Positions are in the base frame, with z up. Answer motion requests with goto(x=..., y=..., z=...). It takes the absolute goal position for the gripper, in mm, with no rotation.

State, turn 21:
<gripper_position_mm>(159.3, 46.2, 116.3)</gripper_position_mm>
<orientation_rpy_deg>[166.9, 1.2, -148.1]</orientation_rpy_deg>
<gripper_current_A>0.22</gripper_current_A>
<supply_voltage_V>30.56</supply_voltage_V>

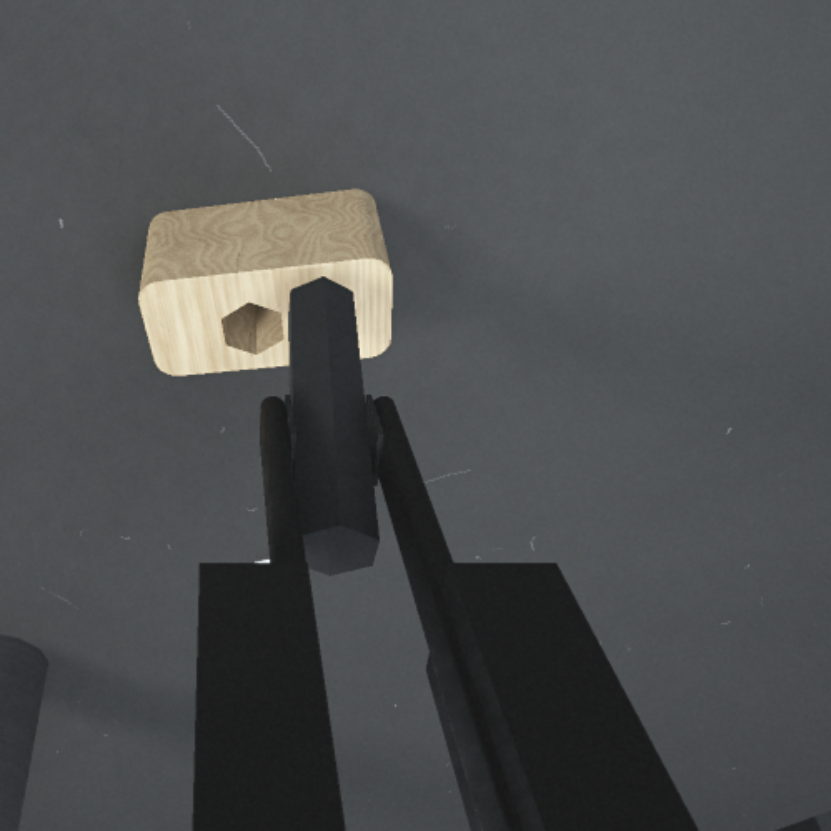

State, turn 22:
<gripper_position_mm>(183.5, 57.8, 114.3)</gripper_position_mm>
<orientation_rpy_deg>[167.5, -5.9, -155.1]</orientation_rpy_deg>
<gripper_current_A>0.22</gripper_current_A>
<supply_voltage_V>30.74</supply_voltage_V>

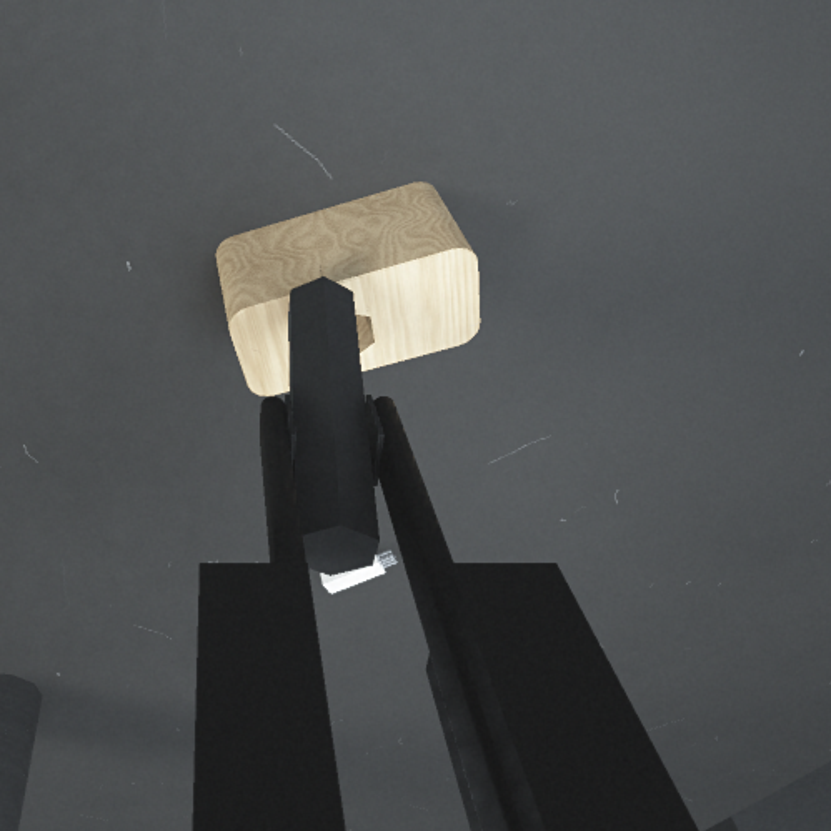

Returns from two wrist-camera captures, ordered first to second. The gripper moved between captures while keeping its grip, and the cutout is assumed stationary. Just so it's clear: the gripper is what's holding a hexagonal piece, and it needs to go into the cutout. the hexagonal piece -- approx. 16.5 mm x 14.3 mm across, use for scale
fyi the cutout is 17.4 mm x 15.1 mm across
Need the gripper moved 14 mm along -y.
goto(x=183.5, y=43.8, z=114.3)
